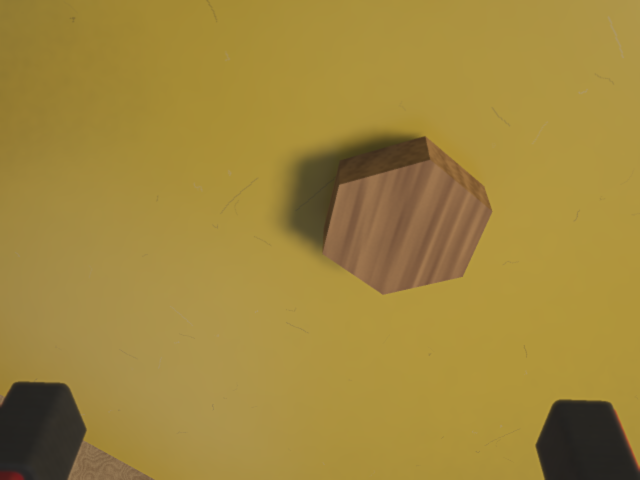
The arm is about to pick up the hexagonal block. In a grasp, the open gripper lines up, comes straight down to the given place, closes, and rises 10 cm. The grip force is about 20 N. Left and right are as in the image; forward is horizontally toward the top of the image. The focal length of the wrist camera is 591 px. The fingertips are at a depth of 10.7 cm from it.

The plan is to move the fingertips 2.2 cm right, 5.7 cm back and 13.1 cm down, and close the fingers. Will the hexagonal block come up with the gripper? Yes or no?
Yes
